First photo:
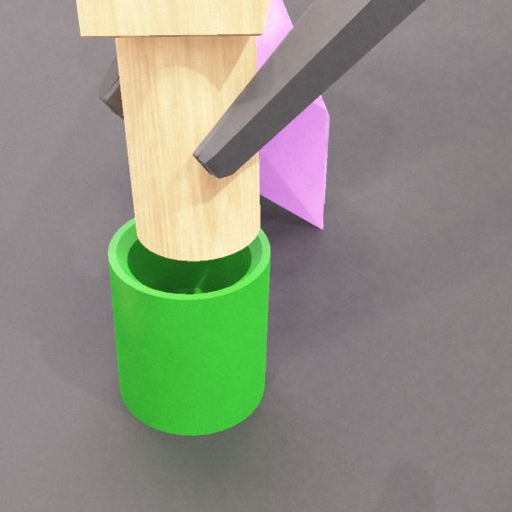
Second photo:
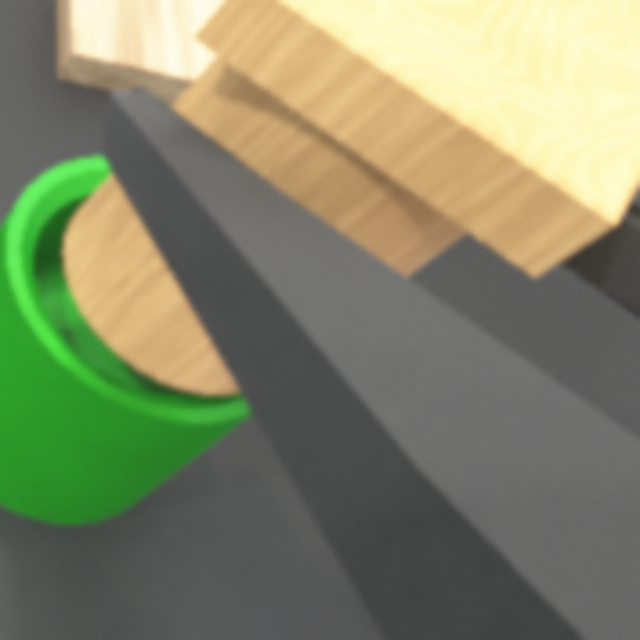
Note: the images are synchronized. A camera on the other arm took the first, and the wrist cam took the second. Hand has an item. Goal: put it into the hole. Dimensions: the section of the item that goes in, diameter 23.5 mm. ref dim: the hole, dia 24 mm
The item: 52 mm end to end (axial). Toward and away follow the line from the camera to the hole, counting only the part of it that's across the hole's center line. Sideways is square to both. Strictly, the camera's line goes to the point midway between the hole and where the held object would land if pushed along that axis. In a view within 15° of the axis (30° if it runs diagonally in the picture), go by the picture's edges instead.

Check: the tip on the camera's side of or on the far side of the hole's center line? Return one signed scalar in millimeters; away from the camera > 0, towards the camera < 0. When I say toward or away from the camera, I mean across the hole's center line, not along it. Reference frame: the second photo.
-1
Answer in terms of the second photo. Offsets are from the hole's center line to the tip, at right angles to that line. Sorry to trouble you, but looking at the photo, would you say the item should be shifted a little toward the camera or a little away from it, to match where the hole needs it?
away
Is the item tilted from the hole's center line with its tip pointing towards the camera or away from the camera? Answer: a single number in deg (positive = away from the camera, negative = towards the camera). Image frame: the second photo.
-3
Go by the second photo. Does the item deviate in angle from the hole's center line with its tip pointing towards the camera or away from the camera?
towards
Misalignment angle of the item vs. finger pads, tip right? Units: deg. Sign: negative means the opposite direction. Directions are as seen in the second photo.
-4
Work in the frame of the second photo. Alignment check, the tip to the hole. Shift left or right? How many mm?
2 mm left
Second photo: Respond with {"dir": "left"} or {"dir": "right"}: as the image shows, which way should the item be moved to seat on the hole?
{"dir": "left"}
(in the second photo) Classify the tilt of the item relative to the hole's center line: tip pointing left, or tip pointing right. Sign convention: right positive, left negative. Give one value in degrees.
-1
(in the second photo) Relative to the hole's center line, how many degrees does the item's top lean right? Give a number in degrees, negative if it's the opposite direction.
1
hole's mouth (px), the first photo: (189, 248)
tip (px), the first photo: (198, 225)
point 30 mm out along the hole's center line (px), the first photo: (186, 107)
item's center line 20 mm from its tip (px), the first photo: (191, 130)
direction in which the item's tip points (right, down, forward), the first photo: [0.07, 0.82, 0.56]
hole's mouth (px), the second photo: (151, 281)
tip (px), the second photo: (175, 285)
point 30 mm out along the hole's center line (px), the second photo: (286, 142)
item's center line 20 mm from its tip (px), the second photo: (276, 193)
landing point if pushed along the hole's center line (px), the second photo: (159, 302)
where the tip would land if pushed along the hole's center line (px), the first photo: (198, 243)
